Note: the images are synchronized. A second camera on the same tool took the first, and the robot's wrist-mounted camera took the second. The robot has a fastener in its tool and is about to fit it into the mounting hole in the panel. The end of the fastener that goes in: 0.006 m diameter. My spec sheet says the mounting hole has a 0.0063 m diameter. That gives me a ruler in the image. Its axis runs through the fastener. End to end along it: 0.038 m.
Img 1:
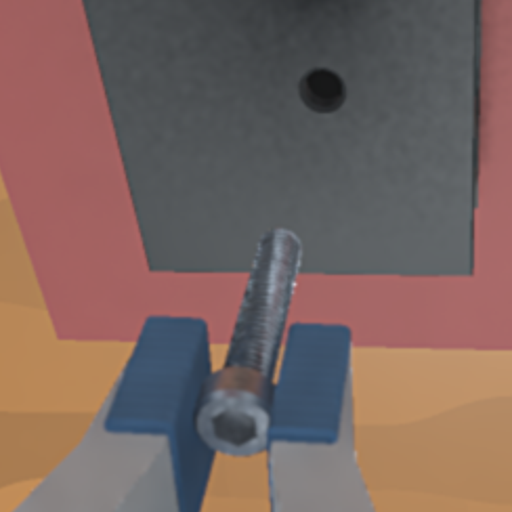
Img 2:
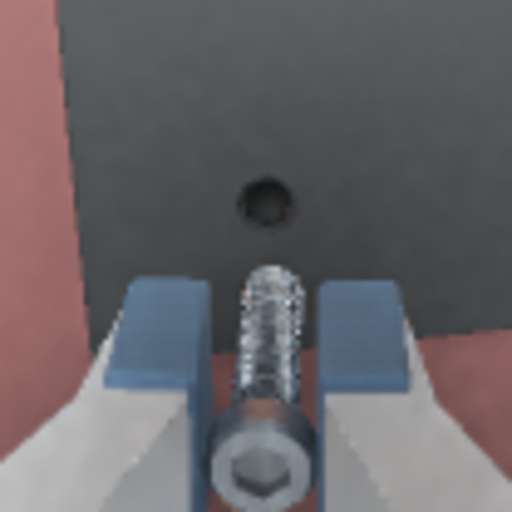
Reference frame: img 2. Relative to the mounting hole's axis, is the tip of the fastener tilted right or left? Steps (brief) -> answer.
Tip at (273, 289)
30 mm back along its center line: (264, 425)
If it were straight, that would be at (281, 405)
The difference has a component of 19.0 px left
At about 11.73 px/mm, that's 19.0 / 11.73 = 1.6 mm
Its rear end leans asin(1.6 / 30) = 3° that way, so its tip points right
Final answer: right

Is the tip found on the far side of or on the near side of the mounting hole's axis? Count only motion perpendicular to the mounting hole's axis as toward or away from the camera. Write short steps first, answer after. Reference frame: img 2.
Img 2: tip at (273, 289), mounting hole at (268, 204)
Img 1: tip at (280, 246), mounting hole at (322, 90)
Let g be the gap along the axis, d the offset away from img 2's camera, and s the offset to the right in img 2
s ≈ 0.0 mm
In img 2 it looks 9.0 mm out along the axis: 0.29 g + 0.96 d = 9.0
In img 1 it looks 20.6 mm out along the axis: 0.45 g - 0.83 d + 0.33 s = 20.6
Solving: g = 40.5 mm, d = -2.9 mm
Final answer: near side

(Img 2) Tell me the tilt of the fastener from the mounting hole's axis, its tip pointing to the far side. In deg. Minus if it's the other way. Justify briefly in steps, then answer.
If it were straight, the fastener would be seen about 20° from end-on
It's seen about 24° from end-on
Its rear end leans 24 - 20 = 4° to the far side, so its tip points to the near side
Final answer: -4
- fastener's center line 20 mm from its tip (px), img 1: (259, 330)
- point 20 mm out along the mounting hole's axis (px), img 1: (302, 151)
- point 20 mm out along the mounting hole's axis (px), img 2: (271, 254)
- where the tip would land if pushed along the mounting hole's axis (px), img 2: (266, 183)
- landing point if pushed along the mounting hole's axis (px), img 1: (323, 107)

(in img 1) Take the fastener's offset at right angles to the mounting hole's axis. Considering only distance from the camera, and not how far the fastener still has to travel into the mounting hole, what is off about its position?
It is too far from the camera

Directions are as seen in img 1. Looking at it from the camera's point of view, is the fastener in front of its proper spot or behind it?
behind
